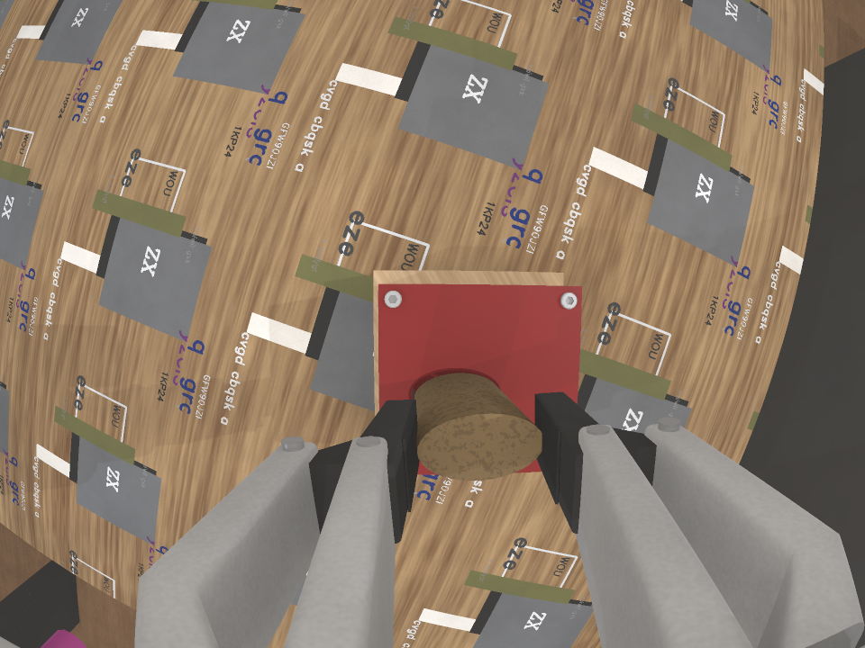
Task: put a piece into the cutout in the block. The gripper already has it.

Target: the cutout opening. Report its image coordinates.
[455, 395]
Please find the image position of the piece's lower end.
[456, 396]
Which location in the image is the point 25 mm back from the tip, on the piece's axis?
[464, 412]
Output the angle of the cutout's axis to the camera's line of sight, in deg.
14
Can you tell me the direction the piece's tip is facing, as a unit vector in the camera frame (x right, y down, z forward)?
[-0.05, -0.06, 1.00]
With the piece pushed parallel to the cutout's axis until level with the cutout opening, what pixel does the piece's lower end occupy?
[456, 395]
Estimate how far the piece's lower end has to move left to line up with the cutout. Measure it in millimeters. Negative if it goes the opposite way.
0.5
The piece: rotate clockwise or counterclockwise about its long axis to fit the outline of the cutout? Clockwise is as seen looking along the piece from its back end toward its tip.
Clockwise
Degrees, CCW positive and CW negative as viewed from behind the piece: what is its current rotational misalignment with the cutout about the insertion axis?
3°
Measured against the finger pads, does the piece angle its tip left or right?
Left
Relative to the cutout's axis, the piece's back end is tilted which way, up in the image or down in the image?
Up
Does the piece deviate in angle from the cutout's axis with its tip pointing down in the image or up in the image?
Down
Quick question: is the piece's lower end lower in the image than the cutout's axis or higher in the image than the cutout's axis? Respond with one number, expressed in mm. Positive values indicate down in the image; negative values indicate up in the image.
0.0
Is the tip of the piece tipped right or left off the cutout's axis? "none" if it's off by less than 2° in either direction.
none
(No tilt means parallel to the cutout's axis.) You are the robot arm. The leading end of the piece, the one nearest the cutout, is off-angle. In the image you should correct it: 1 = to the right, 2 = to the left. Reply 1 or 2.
1
